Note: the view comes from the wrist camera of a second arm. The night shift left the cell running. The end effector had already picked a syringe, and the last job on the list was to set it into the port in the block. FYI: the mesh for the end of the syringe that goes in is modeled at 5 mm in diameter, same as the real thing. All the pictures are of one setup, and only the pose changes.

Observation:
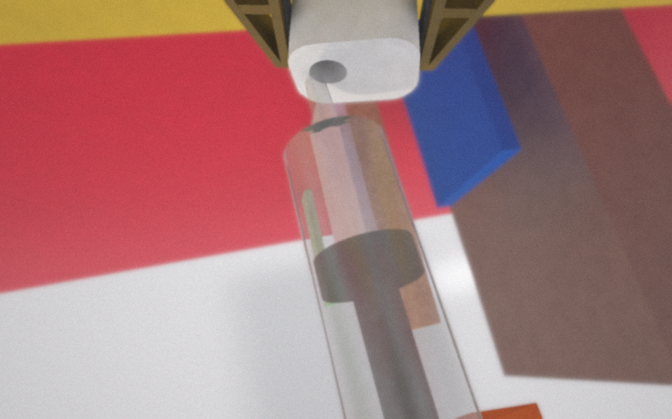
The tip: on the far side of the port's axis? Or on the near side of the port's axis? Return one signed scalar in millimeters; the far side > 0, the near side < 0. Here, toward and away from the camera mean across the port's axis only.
1.3
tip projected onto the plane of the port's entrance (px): [315, 75]

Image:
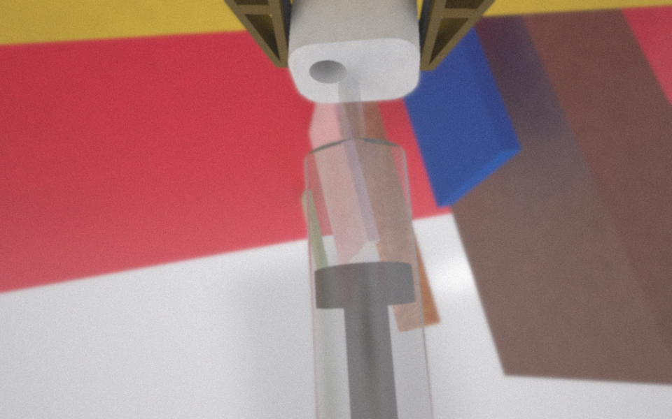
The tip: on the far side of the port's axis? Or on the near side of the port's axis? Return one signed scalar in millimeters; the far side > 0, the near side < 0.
0.5
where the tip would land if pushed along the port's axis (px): [348, 74]
